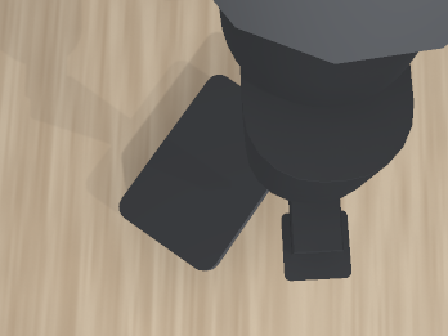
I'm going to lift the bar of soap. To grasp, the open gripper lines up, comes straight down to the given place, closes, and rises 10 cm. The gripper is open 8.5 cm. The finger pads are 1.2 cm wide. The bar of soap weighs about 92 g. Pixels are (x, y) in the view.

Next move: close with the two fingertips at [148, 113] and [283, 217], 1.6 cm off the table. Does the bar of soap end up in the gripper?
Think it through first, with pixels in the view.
Way in: clear.
The fingers overlap it by 0.9 cm from their tips.
Width at the pads: 5.4 cm
Once gripped, the pads press on it head-on.
Weight: about 92 g
Center of mass: [213, 173], 0.4 cm horizontally from the middle of where it's gripped
The pads can hold that.
Answer: Yes.
